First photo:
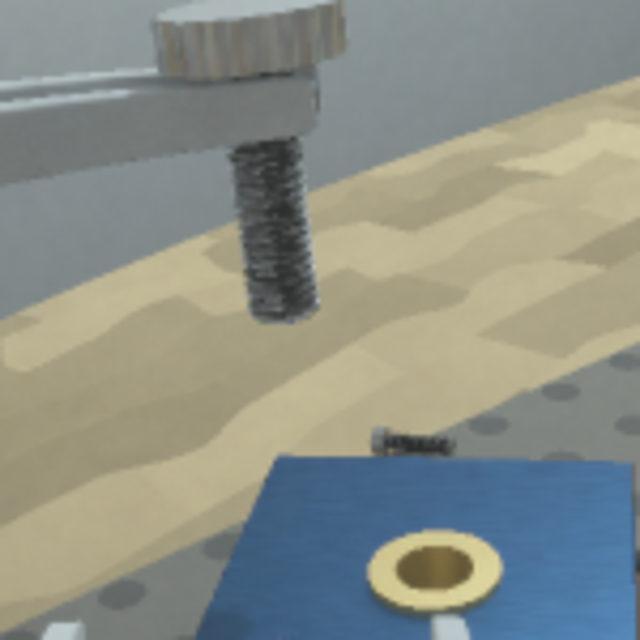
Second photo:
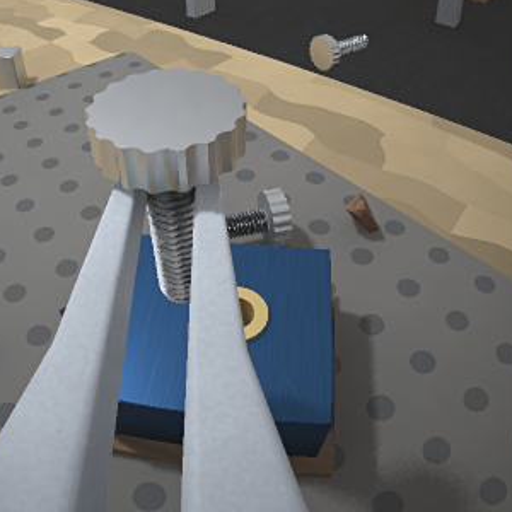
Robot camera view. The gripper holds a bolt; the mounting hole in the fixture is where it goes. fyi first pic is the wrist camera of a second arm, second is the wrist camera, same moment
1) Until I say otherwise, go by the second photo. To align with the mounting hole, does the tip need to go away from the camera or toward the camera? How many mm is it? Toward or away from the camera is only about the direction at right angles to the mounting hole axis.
21 mm away

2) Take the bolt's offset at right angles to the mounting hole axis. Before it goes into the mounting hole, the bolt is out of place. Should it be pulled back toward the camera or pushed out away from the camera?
Pushed out
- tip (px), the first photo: (284, 311)
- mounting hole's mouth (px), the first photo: (434, 567)
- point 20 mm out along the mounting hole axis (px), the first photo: (428, 466)
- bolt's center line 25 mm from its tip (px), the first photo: (266, 164)
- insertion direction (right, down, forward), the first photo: [0.09, 0.83, 0.56]
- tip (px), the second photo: (184, 285)
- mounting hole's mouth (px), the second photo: (234, 312)
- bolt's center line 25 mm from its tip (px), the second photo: (176, 210)
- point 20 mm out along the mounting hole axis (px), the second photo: (234, 275)
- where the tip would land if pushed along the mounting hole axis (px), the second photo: (193, 369)
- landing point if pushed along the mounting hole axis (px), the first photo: (311, 532)
